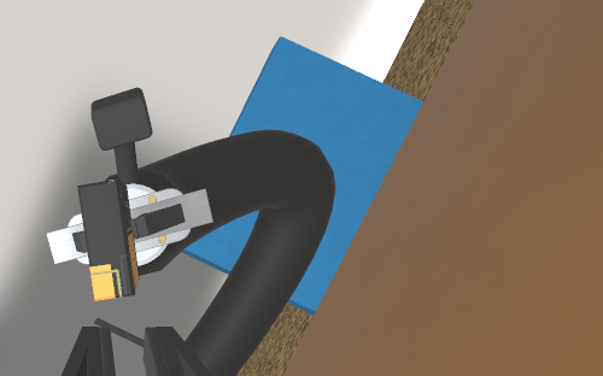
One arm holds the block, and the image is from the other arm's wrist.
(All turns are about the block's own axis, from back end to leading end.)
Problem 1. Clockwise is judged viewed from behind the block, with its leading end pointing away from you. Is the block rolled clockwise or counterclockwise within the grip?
Counterclockwise
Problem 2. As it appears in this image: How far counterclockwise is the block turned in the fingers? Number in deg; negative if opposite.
-6
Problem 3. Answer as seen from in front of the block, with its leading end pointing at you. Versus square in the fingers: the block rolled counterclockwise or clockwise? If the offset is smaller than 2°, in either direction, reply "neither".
Clockwise
